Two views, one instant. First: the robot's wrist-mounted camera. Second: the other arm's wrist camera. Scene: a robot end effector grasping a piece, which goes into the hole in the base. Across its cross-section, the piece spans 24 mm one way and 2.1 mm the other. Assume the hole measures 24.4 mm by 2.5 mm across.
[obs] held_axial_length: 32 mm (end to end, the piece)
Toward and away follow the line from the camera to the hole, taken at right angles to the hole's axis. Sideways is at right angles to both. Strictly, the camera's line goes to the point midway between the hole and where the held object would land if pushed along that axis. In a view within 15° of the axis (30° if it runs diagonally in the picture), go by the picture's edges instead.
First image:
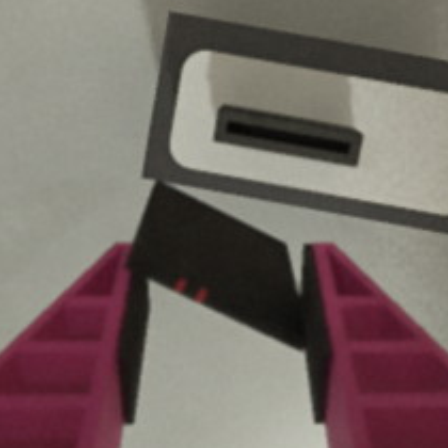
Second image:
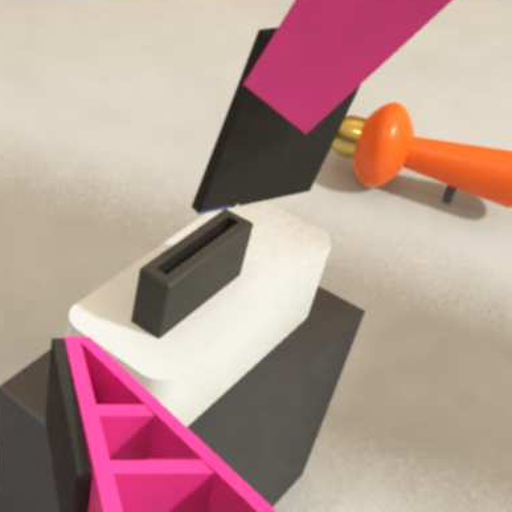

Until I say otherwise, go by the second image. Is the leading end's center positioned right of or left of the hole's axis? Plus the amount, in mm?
7.1 mm right
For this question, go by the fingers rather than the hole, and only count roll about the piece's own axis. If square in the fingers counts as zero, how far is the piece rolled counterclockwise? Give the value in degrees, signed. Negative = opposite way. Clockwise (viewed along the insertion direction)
-27
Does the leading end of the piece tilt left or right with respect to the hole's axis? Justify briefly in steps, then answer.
Leading end at [251, 199]
10 mm back along its center line: [273, 150]
If it were straight, that would be at [264, 148]
The difference has a component of 8.6 px right
At about 6.64 px/mm, that's 8.6 / 6.64 = 1.3 mm
Its rear end leans asin(1.3 / 10) = 7° that way, so its leading end points left
So: left
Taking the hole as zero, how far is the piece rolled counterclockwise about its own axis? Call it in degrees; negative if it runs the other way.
-18
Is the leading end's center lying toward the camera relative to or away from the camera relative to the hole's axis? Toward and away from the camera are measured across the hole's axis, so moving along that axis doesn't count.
toward
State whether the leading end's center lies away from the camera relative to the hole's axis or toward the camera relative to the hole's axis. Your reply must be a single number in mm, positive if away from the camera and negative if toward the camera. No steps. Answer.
-14.4
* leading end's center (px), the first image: [219, 216]
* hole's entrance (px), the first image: [288, 137]
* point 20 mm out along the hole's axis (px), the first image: [292, 149]
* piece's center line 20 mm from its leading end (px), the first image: [218, 264]
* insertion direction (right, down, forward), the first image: [0.04, -0.08, 1.00]
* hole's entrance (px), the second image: [198, 244]
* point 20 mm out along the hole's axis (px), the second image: [217, 158]
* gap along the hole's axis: 22.5 mm
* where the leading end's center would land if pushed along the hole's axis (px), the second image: [226, 300]
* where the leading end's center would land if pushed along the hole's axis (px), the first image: [226, 191]
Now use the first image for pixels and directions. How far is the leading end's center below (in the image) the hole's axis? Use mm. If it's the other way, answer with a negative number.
10.8
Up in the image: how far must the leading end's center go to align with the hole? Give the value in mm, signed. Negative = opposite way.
10.8
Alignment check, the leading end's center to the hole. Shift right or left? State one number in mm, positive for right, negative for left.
12.0
